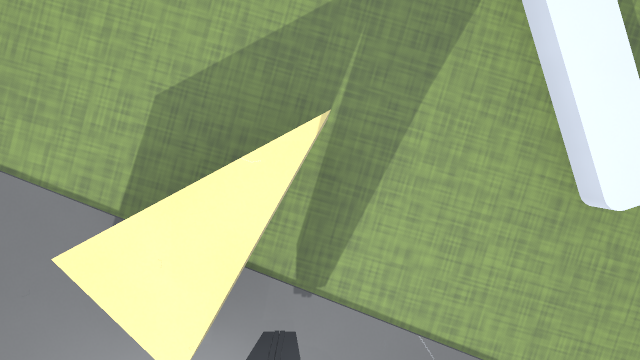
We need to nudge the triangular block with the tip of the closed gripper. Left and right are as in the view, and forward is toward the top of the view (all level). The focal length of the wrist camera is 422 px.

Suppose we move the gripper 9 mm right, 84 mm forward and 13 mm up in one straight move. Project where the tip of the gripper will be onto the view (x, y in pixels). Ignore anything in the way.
(306, 87)

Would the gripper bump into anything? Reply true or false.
true

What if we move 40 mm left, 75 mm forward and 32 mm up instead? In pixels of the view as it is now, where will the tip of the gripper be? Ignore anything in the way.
(100, 110)

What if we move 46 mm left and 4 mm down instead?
(144, 347)
